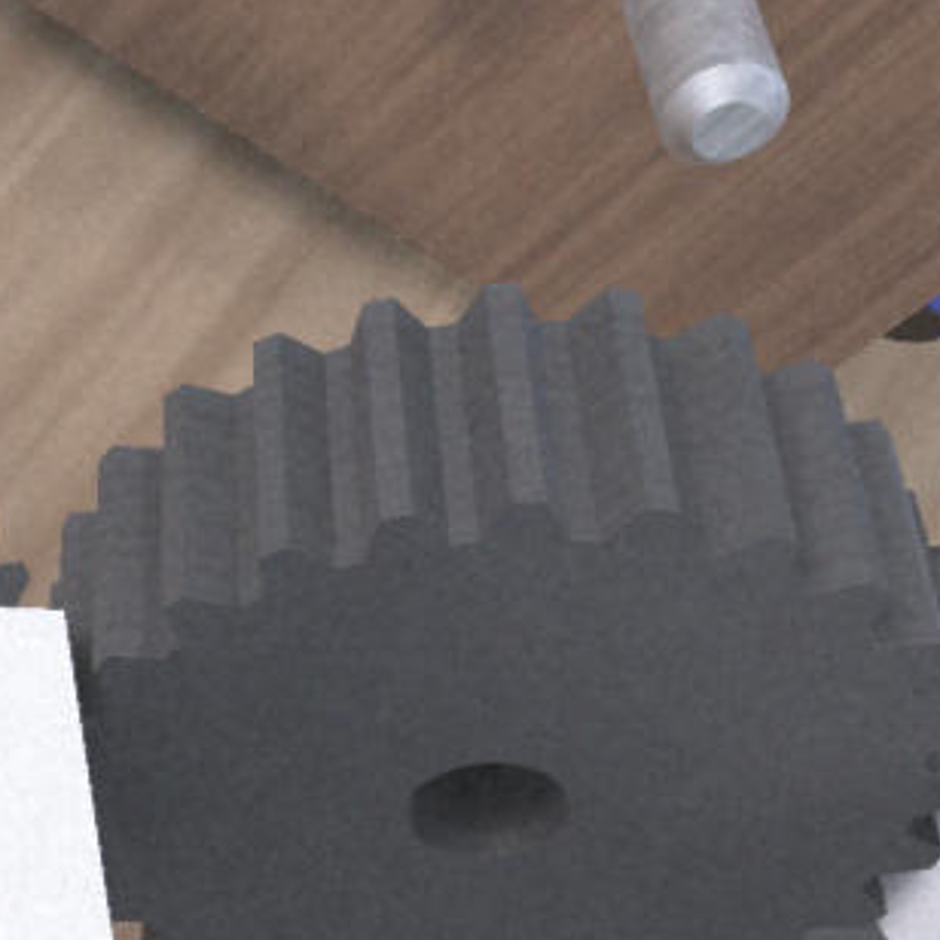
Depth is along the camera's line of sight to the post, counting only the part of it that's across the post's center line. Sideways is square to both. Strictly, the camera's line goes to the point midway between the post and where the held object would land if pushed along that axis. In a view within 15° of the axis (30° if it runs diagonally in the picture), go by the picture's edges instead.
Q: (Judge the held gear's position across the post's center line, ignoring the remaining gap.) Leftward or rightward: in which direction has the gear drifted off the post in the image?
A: Leftward
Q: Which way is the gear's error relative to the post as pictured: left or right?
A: Left
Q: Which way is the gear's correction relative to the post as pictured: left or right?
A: Right
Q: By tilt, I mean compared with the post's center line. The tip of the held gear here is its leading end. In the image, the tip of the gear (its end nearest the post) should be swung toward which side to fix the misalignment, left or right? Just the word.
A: left
